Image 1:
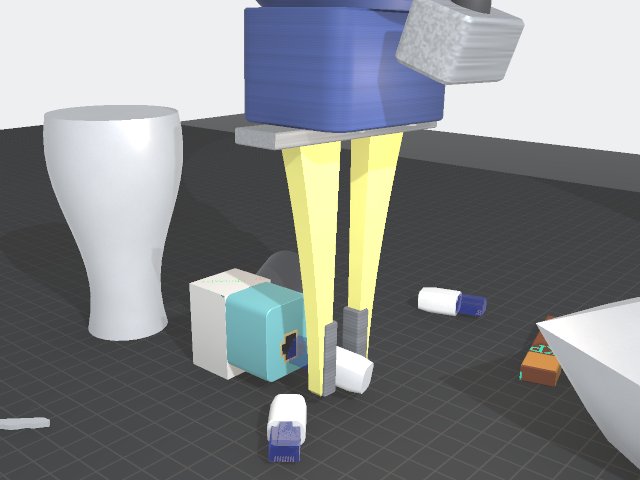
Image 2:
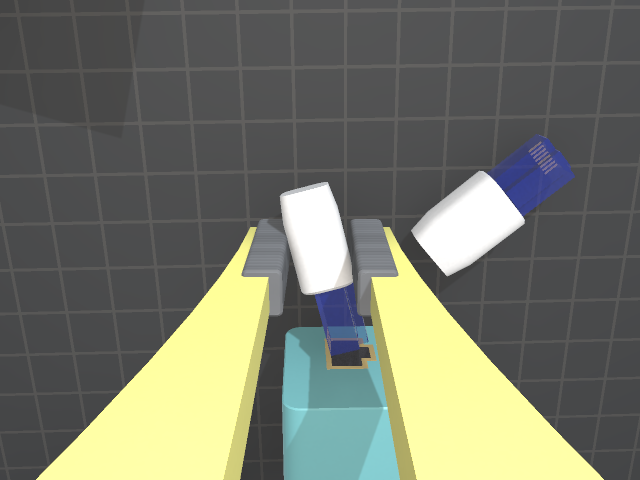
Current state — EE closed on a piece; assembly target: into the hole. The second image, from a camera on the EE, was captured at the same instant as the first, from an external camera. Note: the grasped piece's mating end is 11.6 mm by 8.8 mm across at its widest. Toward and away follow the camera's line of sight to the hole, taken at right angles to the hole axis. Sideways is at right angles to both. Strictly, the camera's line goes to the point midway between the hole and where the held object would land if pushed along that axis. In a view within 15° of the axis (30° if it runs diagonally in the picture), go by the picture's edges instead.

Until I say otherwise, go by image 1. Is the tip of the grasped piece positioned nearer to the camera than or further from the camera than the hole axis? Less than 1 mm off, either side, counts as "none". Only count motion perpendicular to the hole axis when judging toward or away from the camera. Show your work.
Image 1: leading end at (293, 348), hole at (290, 346)
Image 2: leading end at (345, 344), hole at (345, 352)
Let g be the gap along the axis, d the offset away from image 1's camera, and s the offset downward in image 1
s ≈ 0.5 mm
In image 1 it looks 1.7 mm out along the axis: 0.78 g + 0.63 d = 1.7
In image 2 it looks -0.1 mm across the axis (right is positive): -0.88 d + 0.48 s = -0.1
Solving: g = 1.9 mm, d = 0.4 mm
Answer: none
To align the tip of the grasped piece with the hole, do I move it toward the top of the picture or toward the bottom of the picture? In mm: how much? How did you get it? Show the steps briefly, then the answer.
Leading end at (293, 348), hole at (290, 346)
Gap along the axis ≈ 1.8 mm
Pushed straight in, it lands at (290, 347)
Its miss has a component of 1.2 px toward the bottom of the picture
Scale that way ≈ 2.21 px/mm
Offset = 1.2 / 2.21 = 0.5 mm
Answer: Up, 0.5 mm
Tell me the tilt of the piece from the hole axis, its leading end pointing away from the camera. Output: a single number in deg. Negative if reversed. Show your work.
If it were straight, the piece would be seen about 51° from end-on
It's seen about 69° from end-on
Its rear end leans 69 - 51 = 18° further from the camera, so its leading end points nearer to the camera
Answer: -18
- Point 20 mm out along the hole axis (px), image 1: (323, 359)
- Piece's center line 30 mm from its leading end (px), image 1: (352, 372)
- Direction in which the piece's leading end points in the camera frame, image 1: [-0.88, -0.29, 0.38]
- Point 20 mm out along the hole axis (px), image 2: (346, 272)
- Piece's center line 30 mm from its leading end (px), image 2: (312, 220)
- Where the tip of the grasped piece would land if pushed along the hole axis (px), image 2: (344, 351)
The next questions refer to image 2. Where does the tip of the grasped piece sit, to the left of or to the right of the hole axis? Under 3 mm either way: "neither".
neither
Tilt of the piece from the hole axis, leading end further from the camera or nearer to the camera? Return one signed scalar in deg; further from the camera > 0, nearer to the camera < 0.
-9
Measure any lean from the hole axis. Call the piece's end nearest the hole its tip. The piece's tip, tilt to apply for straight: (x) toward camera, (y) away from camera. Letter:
y
